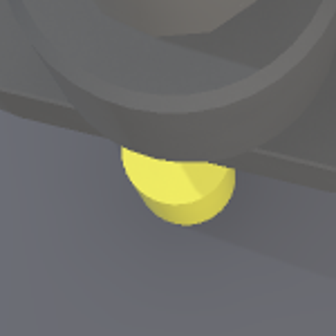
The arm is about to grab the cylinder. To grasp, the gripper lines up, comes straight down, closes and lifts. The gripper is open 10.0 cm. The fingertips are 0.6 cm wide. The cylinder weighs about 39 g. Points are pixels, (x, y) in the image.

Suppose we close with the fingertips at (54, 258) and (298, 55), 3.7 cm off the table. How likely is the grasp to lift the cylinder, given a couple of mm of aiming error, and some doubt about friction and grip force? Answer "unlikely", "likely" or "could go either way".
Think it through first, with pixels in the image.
Way in: clear.
The fingers overlap it by 1.2 cm from their tips.
Width at the pads: 3.2 cm
Once gripped, the pads press on it head-on.
Weight: about 39 g
Center of mass: (181, 163), 0.1 cm horizontally from the middle of where it's gripped
The pads can hold that.
Answer: likely
